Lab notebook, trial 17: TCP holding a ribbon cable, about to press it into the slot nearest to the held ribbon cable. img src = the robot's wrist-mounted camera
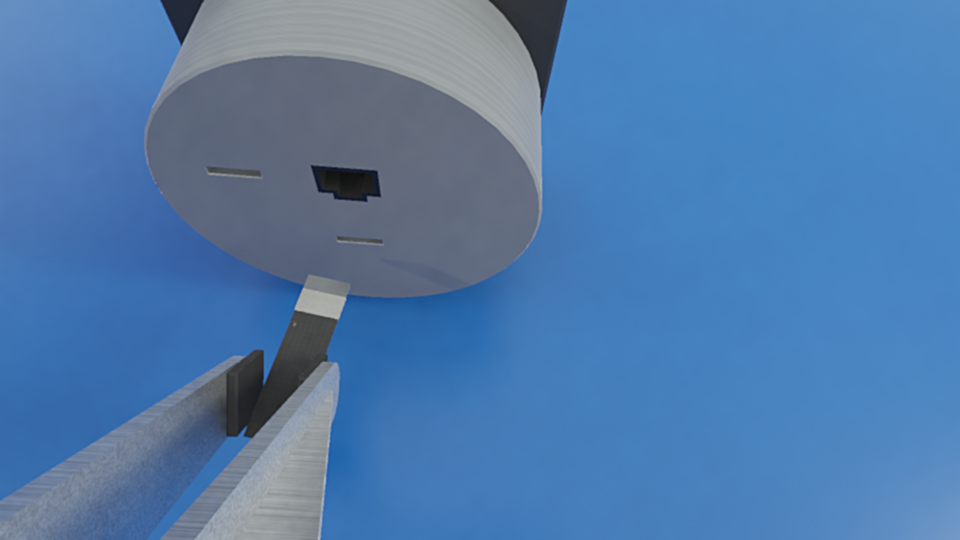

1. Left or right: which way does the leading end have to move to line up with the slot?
Right
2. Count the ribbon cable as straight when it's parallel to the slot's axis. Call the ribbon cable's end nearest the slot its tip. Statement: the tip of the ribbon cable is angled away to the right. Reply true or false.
true
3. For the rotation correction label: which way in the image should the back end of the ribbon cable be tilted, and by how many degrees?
Right, 8.1°
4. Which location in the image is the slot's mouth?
(359, 240)
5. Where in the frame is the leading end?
(329, 280)
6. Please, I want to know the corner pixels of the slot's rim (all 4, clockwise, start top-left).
(336, 236), (381, 240), (382, 244), (337, 241)
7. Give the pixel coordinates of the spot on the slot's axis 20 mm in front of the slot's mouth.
(347, 309)
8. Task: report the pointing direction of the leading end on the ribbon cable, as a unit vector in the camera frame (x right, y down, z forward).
[0.19, -0.84, 0.51]
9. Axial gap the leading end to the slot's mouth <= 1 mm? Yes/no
No
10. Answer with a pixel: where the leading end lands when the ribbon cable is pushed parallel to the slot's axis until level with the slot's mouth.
(338, 238)
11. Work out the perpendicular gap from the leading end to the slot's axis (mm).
5.4
